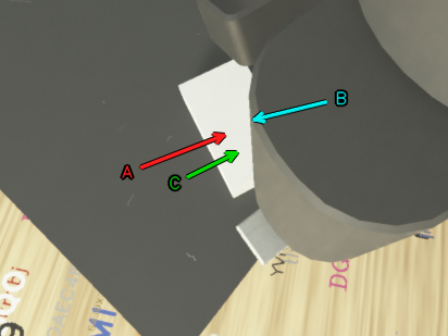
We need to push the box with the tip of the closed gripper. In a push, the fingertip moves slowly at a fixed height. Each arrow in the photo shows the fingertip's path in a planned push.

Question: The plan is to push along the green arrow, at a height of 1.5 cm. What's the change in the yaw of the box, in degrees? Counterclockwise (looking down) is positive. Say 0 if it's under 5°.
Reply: 22

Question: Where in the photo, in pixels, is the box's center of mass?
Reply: [237, 125]
